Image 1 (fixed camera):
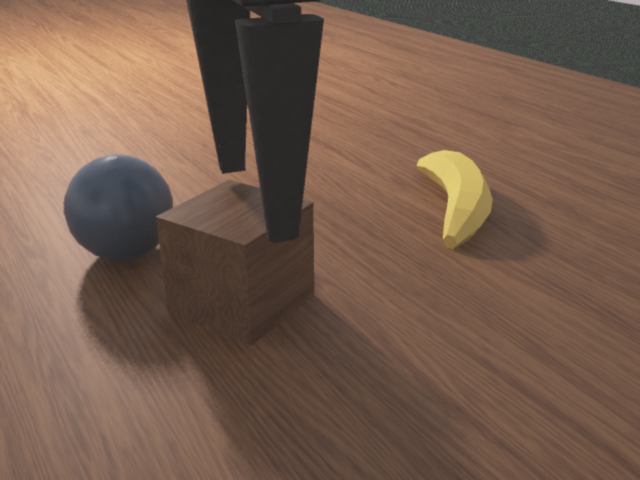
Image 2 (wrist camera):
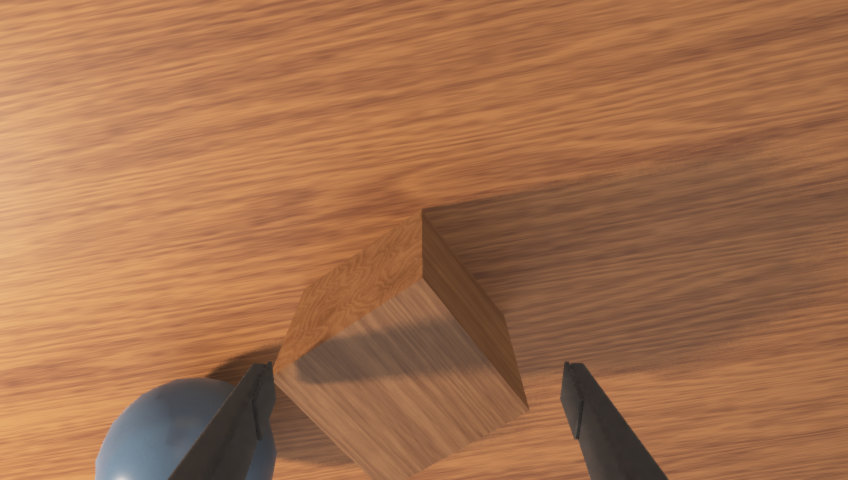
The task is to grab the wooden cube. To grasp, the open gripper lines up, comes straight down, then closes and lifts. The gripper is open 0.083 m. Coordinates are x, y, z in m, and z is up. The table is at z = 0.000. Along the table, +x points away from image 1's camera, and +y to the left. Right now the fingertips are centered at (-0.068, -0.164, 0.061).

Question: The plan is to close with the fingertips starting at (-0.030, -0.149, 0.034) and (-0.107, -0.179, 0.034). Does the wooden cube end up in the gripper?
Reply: No.
